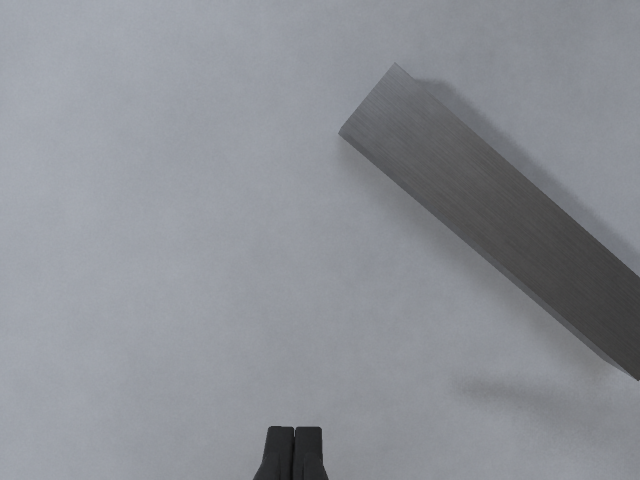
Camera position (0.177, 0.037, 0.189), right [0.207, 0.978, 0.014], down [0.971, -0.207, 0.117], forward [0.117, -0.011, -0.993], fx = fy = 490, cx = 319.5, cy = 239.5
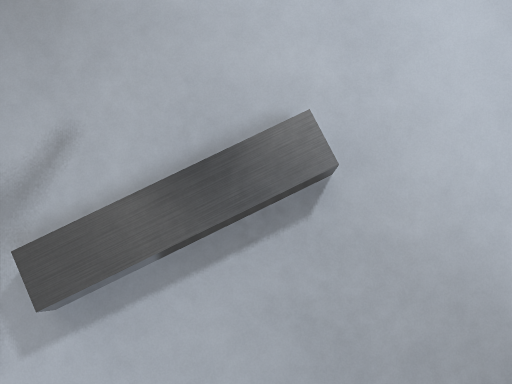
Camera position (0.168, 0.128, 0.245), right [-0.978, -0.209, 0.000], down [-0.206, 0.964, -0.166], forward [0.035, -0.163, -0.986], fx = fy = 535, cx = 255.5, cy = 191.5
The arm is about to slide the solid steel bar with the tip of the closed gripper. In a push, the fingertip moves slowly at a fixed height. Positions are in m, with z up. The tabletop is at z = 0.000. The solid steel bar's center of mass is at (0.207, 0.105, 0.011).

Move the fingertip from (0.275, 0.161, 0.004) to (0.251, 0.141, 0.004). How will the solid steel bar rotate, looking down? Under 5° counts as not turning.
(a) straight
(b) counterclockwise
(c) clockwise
a
